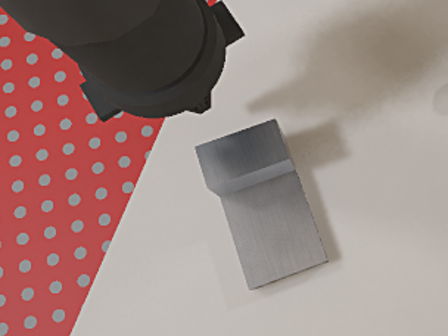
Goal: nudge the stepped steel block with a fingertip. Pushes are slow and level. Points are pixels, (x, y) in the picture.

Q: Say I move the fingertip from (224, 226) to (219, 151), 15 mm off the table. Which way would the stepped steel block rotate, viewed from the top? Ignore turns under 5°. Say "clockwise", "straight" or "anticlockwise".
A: clockwise

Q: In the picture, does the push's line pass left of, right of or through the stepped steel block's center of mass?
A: Left of it

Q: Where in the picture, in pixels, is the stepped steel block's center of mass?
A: (258, 187)
